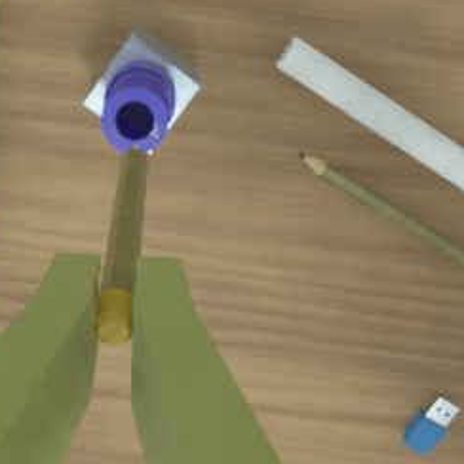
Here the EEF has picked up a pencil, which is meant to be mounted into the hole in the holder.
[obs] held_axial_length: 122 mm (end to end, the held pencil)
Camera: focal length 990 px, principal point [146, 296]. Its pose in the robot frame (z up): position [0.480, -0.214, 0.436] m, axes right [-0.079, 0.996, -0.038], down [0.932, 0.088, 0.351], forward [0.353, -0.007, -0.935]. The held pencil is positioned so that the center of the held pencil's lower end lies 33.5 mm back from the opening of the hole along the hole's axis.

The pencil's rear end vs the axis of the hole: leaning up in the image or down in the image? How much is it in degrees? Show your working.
Leading end at [136, 146]
50 mm back along its center line: [129, 202]
If it were straight, that would be at [127, 186]
The difference has a component of 16.5 px down in the image
At about 3.71 px/mm, that's 16.5 / 3.71 = 4.4 mm
Its rear end leans asin(4.4 / 50) = 5° that way, so its leading end points up in the image
=> Down, 5°
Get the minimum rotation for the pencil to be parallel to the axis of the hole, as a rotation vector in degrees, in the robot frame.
[1, -5, 0]
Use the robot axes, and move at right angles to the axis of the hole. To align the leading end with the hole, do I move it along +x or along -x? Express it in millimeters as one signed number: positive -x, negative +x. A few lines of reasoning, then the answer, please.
Move right ≈ -2.2 mm, along [-0.08, 1.00, 0.00]
Move down in the image ≈ -1.6 mm, along [1.00, 0.08, 0.00]
x: -2.2 × -0.08 + -1.6 × 1.0 = -1.4 mm
=> +1.4
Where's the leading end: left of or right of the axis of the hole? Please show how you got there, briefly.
Leading end at [136, 146], hole at [134, 121]
Gap along the axis ≈ 33.5 mm
Pushed straight in, it lands at [141, 125]
Its miss has a component of 6.5 px right
Scale that way ≈ 2.94 px/mm
Offset = 6.5 / 2.94 = 2.2 mm
=> Right
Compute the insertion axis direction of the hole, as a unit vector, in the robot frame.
[0.00, 0.00, -1.00]
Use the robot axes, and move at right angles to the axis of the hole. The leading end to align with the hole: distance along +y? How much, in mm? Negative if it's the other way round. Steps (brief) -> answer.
Move right ≈ -2.2 mm, along [-0.08, 1.00, 0.00]
Move down in the image ≈ -1.6 mm, along [1.00, 0.08, 0.00]
y: -2.2 × 1.0 + -1.6 × 0.08 = -2.3 mm
=> -2.3
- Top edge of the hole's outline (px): [134, 101]
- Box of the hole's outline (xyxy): [115, 101, 154, 140]
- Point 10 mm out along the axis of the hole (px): [133, 126]
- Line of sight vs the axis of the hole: 11°
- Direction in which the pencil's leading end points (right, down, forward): [0.03, -0.43, 0.90]
